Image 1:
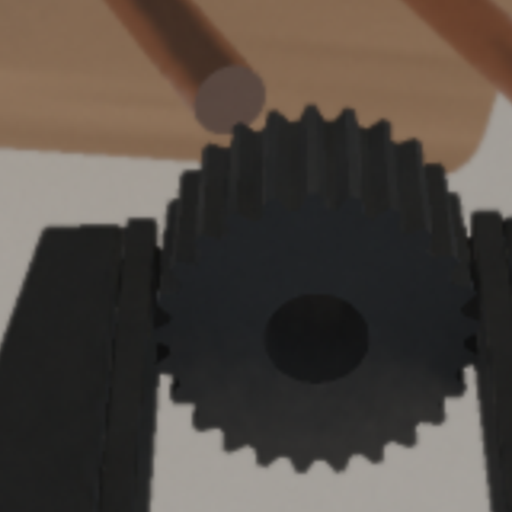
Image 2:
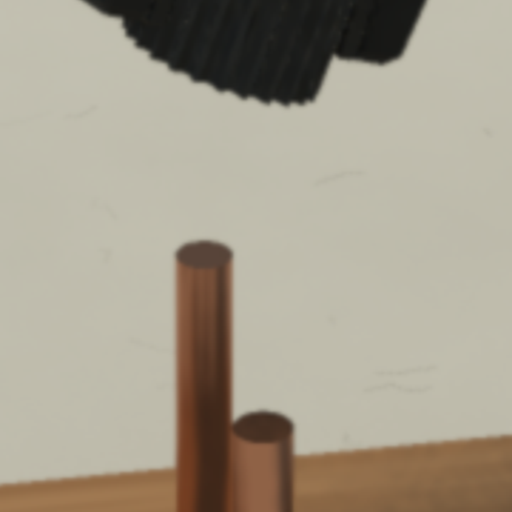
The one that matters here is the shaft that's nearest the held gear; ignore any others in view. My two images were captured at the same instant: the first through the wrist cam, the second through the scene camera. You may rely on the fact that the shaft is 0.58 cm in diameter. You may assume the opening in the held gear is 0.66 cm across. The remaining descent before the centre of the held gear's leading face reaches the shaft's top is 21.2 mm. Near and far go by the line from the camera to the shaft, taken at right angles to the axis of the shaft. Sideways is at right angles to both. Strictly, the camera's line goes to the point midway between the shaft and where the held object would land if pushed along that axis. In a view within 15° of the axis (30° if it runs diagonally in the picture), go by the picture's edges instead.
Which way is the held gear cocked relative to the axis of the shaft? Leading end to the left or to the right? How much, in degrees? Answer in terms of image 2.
20.2 degrees left

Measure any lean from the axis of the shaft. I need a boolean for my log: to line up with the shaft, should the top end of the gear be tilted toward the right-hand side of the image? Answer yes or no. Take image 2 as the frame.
no

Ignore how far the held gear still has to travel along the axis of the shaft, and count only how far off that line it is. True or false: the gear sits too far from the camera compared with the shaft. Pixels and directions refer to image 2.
True

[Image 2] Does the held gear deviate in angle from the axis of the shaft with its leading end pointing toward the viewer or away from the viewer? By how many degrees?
8.5 degrees toward

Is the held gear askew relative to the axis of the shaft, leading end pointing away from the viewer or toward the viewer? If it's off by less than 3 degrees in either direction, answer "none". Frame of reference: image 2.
toward
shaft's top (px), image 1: (230, 100)
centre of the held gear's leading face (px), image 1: (314, 241)
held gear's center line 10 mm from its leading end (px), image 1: (316, 319)
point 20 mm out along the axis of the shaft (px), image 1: (332, 224)
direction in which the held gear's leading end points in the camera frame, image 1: [-0.02, -0.45, 0.89]
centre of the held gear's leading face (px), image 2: (219, 59)
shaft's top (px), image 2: (204, 254)
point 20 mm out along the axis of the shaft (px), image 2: (204, 75)
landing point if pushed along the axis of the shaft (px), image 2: (219, 249)
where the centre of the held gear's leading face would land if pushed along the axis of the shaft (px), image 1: (207, 107)
